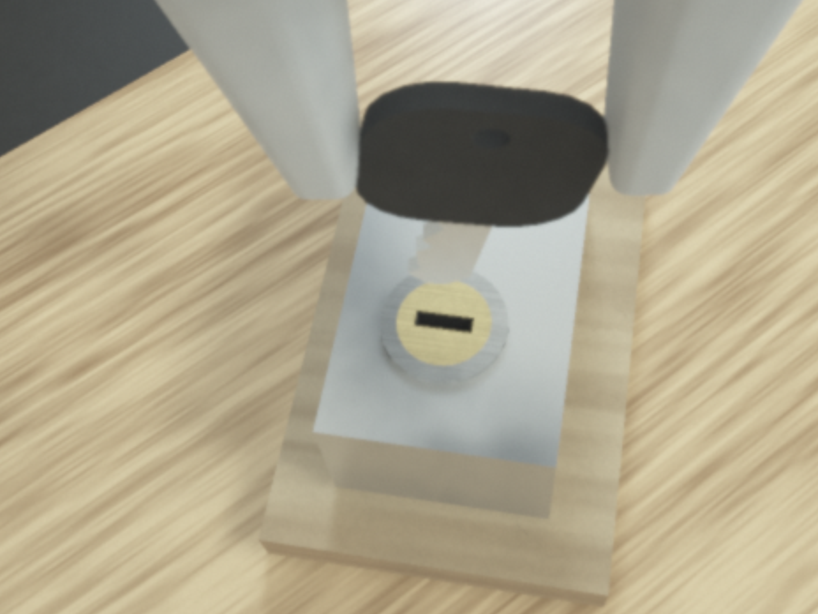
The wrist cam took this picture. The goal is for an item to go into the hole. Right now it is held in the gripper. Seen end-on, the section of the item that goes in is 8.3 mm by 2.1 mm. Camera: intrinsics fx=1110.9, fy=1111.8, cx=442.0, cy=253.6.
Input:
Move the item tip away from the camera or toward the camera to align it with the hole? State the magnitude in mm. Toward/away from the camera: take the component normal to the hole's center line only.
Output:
1.9 mm away
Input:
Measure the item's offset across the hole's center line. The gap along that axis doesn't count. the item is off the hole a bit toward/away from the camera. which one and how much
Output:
toward, 1.9 mm
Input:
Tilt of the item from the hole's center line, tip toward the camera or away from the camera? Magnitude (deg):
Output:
7 degrees away
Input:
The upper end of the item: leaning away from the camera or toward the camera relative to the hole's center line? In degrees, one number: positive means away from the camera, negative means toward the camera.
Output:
-7
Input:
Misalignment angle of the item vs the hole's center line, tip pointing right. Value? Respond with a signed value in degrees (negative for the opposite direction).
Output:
-10
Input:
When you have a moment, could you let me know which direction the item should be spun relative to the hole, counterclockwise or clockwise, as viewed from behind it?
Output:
Clockwise
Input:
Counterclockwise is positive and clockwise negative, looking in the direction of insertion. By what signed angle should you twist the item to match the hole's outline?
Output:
-8°
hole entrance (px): (444, 321)
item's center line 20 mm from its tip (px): (458, 213)
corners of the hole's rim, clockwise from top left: (416, 310), (474, 318), (471, 333), (413, 325)
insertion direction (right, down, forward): [0.04, 0.49, 0.87]
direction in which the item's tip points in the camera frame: [-0.14, 0.39, 0.91]
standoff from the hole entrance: 18.0 mm
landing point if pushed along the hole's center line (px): (441, 333)
